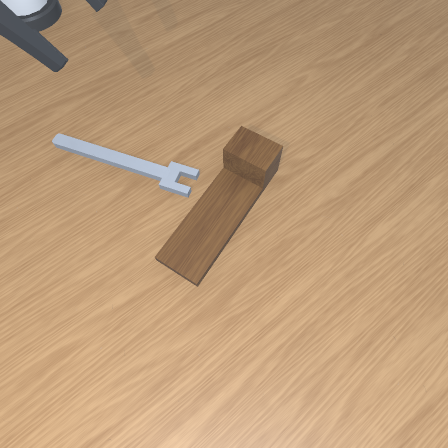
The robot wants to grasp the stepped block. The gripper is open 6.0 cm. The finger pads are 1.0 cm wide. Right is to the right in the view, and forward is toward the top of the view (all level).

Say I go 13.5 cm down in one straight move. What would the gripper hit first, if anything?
Nothing
